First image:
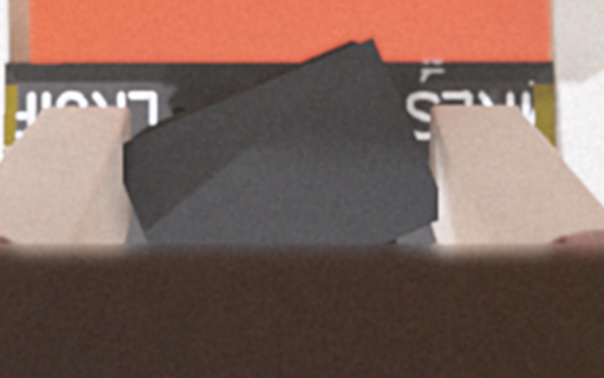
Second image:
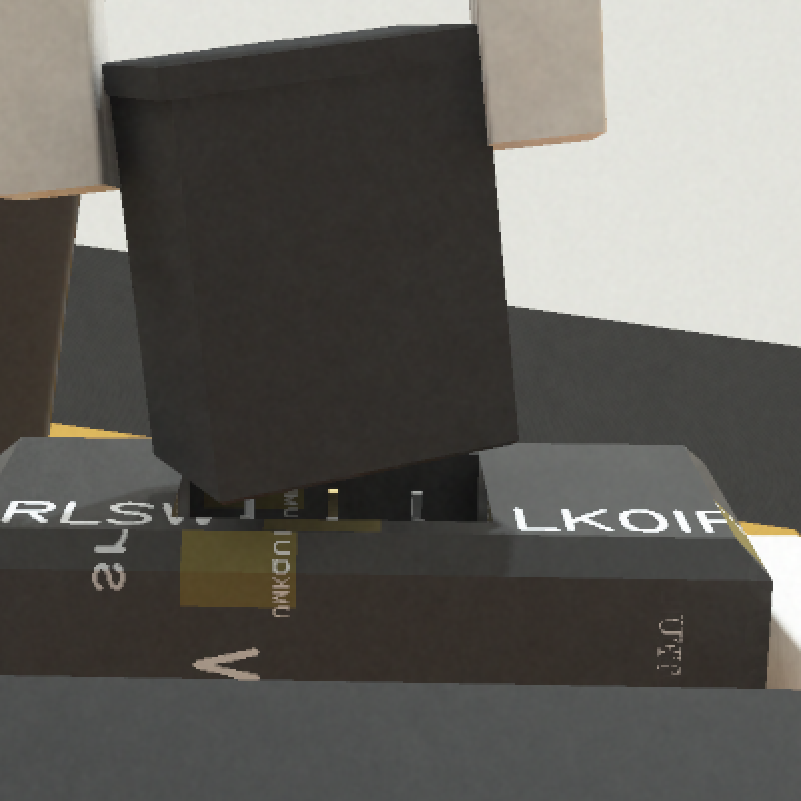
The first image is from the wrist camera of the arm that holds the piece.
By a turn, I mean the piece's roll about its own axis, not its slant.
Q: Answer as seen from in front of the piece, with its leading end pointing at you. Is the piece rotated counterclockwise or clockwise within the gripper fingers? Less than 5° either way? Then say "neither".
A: clockwise
